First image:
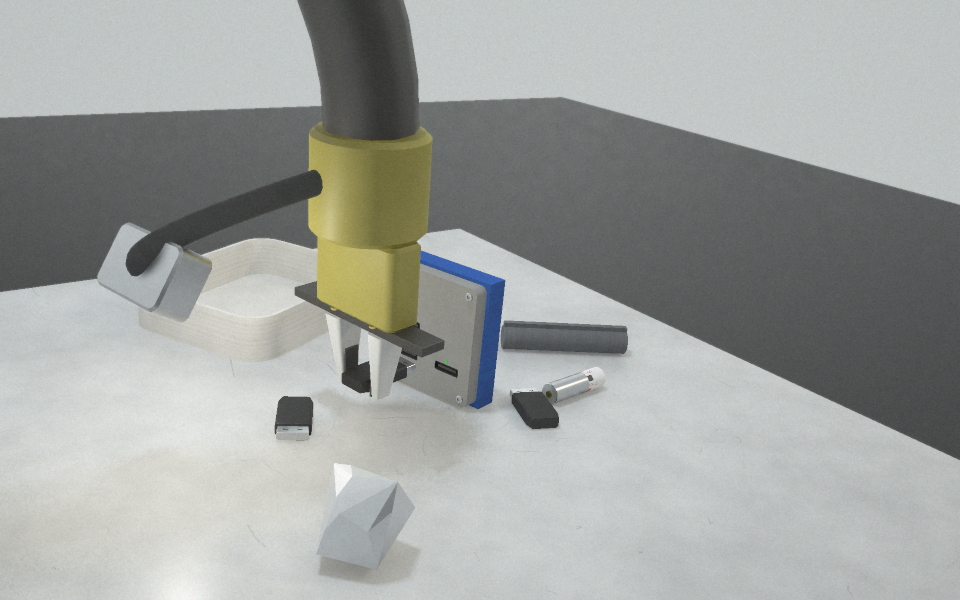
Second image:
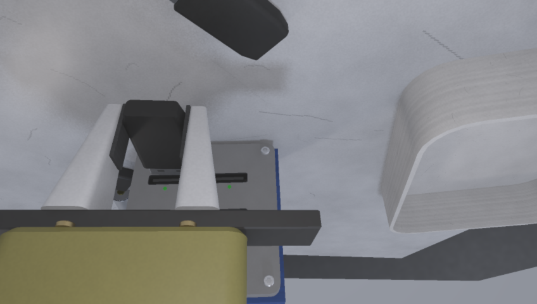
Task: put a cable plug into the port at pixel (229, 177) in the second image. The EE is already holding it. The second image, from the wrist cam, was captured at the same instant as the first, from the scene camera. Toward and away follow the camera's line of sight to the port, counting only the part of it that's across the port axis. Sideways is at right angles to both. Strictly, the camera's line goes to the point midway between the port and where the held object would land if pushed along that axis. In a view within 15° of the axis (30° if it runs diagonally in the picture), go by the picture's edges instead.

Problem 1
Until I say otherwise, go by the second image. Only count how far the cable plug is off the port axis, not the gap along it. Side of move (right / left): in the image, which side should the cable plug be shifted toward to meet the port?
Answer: Right
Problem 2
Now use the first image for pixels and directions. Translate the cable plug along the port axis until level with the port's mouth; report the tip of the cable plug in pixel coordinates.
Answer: [434, 350]
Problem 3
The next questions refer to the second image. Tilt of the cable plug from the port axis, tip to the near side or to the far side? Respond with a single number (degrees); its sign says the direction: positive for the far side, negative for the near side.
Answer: 0
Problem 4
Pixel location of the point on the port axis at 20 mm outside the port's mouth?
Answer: [225, 160]
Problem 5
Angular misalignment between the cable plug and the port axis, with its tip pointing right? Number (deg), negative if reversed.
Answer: -5
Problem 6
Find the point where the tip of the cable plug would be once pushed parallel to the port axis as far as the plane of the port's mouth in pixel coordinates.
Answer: [185, 194]
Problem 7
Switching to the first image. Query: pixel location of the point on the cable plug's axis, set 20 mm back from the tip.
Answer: [381, 371]
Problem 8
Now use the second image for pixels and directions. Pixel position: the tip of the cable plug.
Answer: [172, 170]
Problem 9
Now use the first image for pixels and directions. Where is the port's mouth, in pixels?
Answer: [406, 351]
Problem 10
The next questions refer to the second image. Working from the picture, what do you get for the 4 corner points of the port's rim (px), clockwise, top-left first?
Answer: [212, 173], [247, 173], [247, 181], [212, 182]
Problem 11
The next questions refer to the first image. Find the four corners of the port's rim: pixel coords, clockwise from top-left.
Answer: [396, 343], [417, 352], [416, 360], [395, 351]
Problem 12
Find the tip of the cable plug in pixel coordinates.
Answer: [405, 362]
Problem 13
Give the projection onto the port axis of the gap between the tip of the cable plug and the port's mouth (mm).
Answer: 28.1 mm
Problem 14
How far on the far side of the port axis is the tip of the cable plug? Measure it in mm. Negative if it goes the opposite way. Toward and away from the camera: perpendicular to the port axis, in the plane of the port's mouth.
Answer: -24.6
